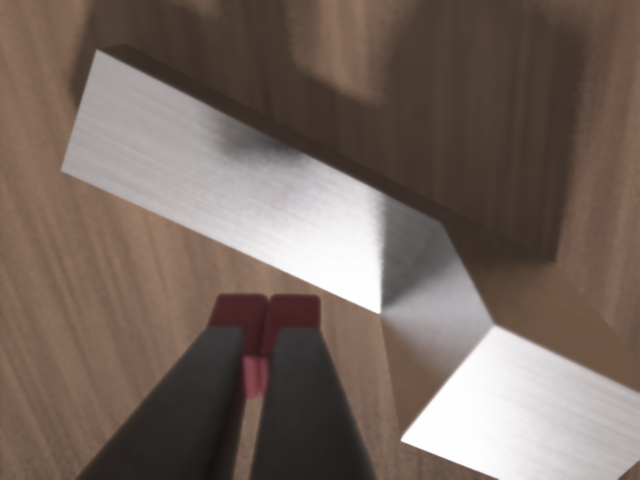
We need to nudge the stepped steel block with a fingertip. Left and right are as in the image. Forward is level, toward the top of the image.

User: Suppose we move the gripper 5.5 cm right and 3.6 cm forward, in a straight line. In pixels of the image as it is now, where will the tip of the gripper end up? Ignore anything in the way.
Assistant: [597, 130]

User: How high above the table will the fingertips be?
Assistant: 4.1 cm

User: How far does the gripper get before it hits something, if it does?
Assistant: All the way

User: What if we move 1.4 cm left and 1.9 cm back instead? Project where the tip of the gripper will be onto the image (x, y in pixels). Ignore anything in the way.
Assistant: [207, 389]
